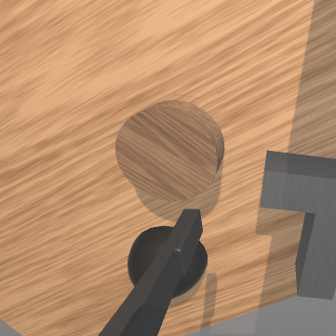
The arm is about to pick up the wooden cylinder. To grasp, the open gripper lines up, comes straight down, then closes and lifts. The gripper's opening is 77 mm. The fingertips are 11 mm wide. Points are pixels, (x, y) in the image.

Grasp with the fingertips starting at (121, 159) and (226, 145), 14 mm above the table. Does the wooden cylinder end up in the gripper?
Yes.
